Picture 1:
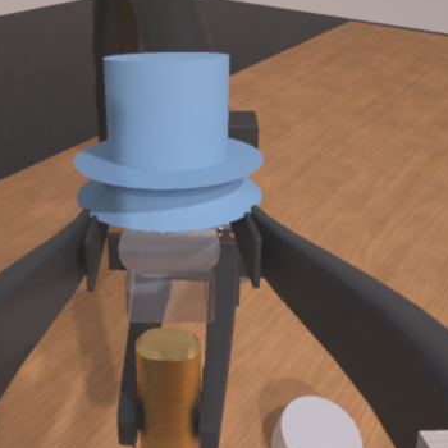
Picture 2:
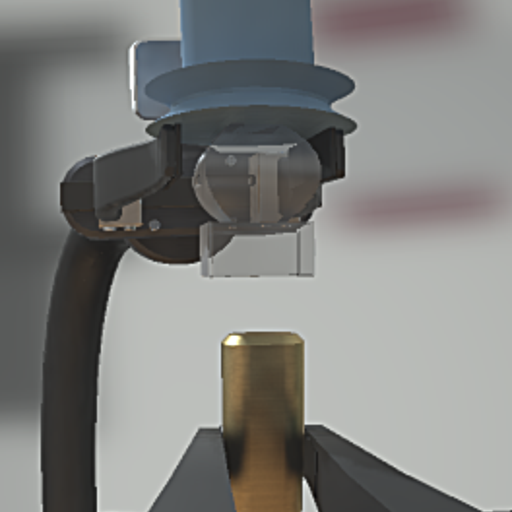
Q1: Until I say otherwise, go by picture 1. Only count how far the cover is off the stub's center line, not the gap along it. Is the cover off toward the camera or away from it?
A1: toward

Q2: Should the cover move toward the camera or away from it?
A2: away

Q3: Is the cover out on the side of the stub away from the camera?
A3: No

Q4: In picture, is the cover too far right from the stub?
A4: Yes

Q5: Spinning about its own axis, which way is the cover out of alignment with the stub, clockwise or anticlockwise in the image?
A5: It's out anticlockwise.
